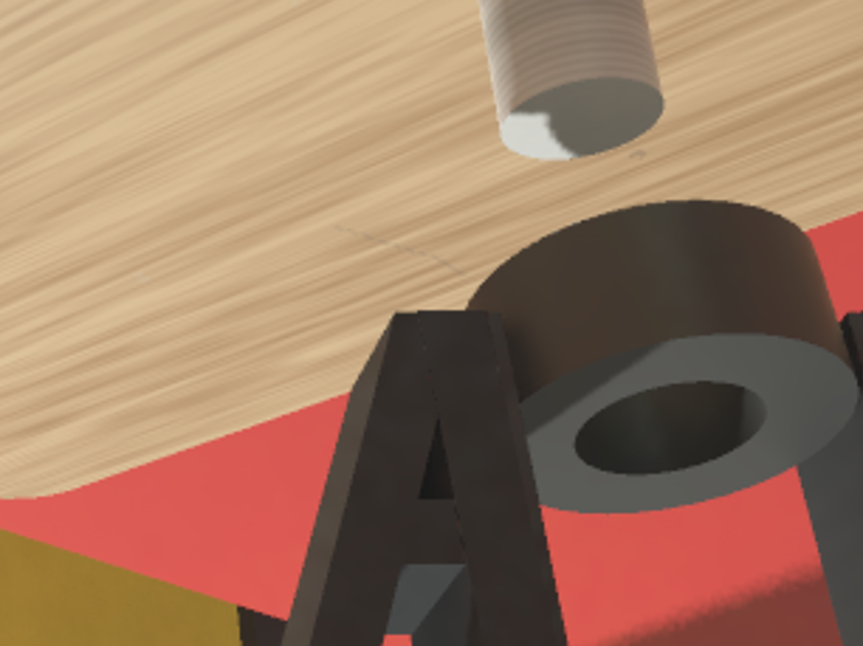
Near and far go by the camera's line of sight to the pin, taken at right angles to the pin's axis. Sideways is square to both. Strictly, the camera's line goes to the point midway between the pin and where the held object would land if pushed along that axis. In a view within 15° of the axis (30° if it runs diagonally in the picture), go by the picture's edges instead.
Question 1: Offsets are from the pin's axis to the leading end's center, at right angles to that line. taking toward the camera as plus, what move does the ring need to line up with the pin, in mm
+6 mm
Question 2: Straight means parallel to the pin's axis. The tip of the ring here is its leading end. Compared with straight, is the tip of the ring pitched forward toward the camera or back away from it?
The tip is pitched back away from the camera.
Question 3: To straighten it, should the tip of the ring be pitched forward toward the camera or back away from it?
The tip should be pitched forward toward the camera.
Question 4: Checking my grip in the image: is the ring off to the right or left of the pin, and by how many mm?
Right, 1 mm
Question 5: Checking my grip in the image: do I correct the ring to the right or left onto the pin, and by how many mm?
Left, 1 mm
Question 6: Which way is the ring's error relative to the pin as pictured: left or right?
Right
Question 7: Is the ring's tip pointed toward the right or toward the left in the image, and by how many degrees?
Toward the left, 3°
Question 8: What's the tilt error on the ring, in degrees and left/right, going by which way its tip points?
3° left
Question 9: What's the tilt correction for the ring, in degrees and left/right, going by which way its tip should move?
3° right
